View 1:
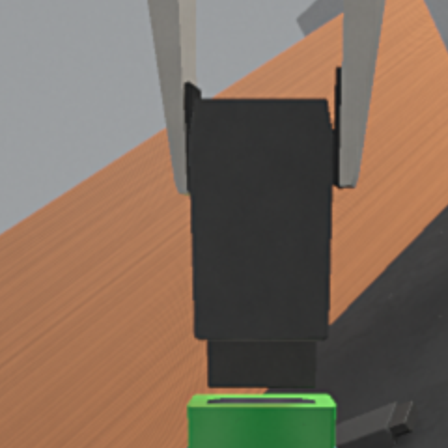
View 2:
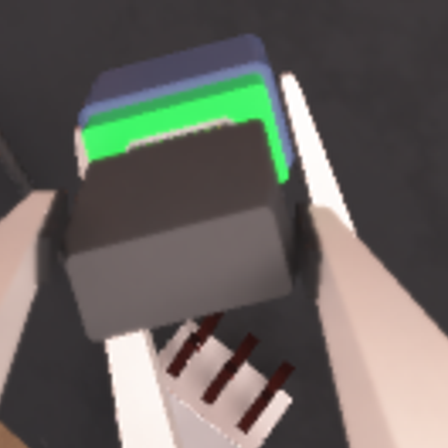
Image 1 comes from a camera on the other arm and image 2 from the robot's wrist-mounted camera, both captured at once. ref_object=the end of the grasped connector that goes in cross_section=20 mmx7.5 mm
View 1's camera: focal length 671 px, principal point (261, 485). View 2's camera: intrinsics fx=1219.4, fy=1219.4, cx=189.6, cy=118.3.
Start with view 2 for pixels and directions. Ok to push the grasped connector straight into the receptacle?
Yes. It's lined up and straight, so slide it straight in.
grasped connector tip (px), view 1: (261, 385)
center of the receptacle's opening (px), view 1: (261, 400)
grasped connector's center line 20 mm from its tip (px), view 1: (261, 275)
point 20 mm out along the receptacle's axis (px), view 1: (261, 291)
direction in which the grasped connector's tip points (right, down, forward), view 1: [0.00, 0.96, 0.27]
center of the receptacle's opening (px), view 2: (185, 155)
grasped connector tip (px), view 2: (185, 159)
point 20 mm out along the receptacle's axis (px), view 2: (183, 194)
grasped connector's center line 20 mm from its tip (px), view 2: (183, 199)
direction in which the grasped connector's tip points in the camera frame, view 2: [0.01, -0.22, 0.98]
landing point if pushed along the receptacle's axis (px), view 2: (185, 154)
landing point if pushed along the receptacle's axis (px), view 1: (261, 400)
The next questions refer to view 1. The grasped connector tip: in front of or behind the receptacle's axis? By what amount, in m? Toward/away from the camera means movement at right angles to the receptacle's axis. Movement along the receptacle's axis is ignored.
0.000 m
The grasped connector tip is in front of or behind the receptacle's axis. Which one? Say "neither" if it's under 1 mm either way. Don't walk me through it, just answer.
neither
